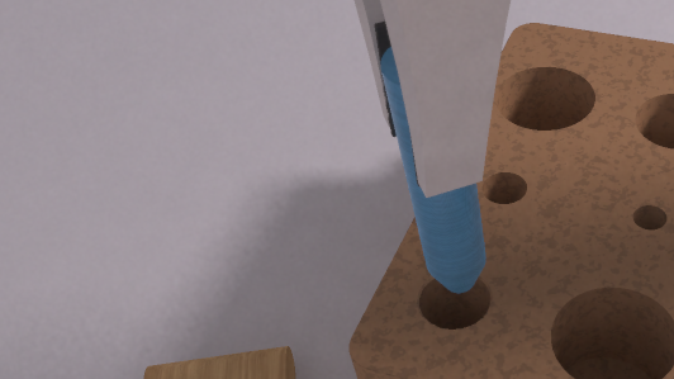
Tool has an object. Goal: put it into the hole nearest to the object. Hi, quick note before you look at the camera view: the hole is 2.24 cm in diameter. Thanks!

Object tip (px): (459,280)
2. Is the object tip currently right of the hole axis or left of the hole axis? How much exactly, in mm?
Right, 2 mm
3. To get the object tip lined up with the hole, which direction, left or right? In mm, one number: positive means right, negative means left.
-2
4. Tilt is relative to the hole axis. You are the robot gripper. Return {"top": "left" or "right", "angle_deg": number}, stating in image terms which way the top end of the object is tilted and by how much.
{"top": "left", "angle_deg": 2.2}
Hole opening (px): (454,298)
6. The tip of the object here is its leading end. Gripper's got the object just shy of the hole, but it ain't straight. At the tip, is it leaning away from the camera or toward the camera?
Away
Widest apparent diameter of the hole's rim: 72 px
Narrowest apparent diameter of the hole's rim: 56 px
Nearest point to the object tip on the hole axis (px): (452,284)
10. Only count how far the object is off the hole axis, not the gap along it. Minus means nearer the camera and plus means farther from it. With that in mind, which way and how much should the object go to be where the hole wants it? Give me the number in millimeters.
-1 mm
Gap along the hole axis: 7 mm
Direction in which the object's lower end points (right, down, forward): [0.08, 0.58, 0.81]
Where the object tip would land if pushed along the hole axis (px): (461,295)
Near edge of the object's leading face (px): (461,293)
